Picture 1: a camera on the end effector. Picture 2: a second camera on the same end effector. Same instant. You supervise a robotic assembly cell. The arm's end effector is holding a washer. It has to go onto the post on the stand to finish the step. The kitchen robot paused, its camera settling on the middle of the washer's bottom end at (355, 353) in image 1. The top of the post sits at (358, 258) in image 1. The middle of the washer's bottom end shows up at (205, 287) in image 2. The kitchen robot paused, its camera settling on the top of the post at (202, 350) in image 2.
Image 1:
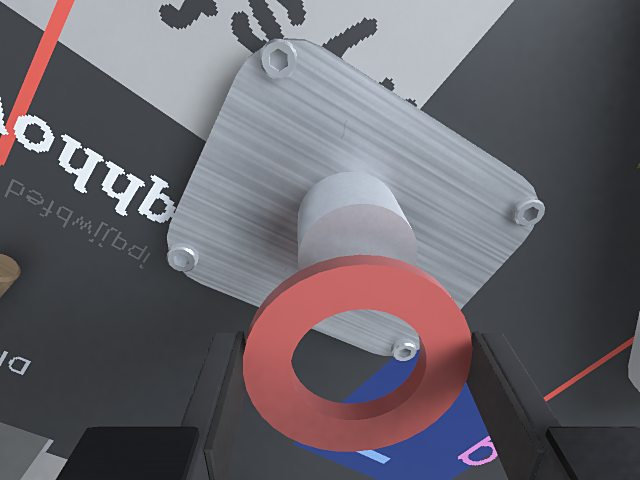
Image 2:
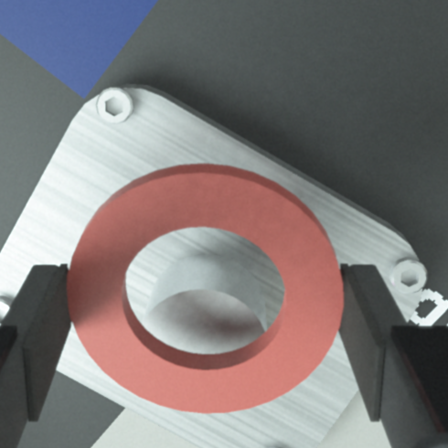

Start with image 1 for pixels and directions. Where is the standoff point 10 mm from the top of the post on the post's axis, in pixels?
(366, 291)
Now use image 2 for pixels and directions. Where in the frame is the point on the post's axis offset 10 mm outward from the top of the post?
(198, 382)
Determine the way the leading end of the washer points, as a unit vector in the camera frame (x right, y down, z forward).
[0.06, -0.35, 0.93]
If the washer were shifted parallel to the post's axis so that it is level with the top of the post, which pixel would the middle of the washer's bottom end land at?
(207, 265)
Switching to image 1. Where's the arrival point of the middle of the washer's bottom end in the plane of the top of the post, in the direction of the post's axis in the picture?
(350, 322)
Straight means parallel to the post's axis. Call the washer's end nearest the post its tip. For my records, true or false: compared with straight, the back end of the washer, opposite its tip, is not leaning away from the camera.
True
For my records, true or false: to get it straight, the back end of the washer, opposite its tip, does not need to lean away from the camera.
False
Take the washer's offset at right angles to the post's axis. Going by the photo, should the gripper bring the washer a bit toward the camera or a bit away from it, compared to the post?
A bit toward the camera, 14.8 mm.
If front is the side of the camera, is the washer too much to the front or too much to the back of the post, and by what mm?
Too much to the back, 14.8 mm.
